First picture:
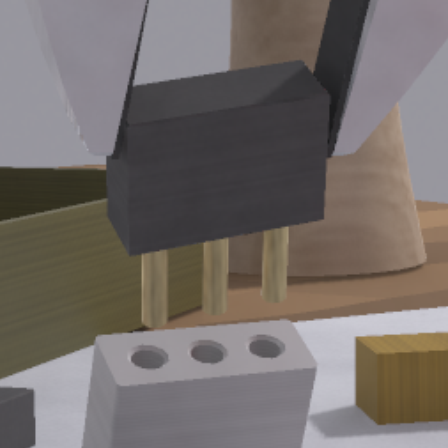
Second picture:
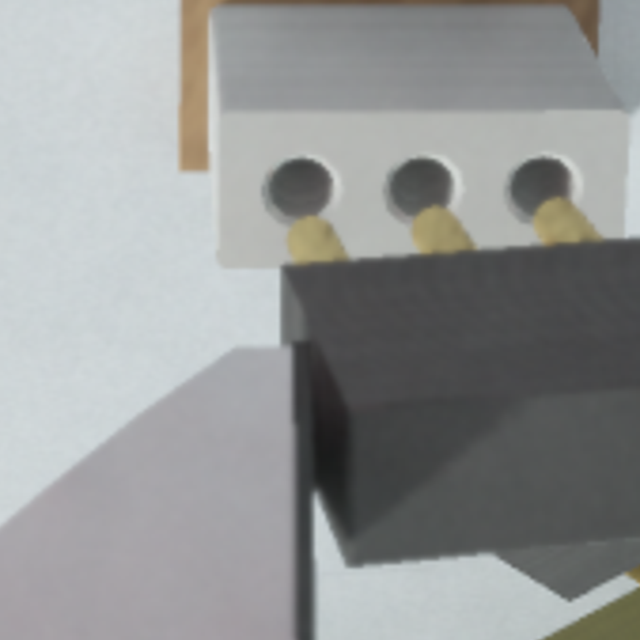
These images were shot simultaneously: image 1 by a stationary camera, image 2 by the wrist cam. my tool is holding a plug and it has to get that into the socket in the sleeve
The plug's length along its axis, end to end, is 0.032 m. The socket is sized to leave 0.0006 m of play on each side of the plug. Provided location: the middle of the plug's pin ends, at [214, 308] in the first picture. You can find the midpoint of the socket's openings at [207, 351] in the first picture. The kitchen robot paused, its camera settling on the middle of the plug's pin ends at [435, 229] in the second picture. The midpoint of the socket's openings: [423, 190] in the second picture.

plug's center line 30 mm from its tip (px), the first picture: [217, 104]
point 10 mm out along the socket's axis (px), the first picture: [218, 286]
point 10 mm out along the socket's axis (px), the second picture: [441, 251]
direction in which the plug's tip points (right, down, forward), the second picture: [-0.19, -0.26, 0.95]
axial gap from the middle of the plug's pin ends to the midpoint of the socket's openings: 6.8 mm
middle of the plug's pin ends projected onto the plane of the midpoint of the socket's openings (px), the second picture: [423, 189]
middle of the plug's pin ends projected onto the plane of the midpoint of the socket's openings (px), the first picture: [207, 351]

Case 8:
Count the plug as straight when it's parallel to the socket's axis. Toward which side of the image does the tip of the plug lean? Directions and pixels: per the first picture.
Right

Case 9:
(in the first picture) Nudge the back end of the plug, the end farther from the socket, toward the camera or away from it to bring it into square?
Away from it

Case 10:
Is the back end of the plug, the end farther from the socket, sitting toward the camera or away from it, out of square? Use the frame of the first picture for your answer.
Toward the camera
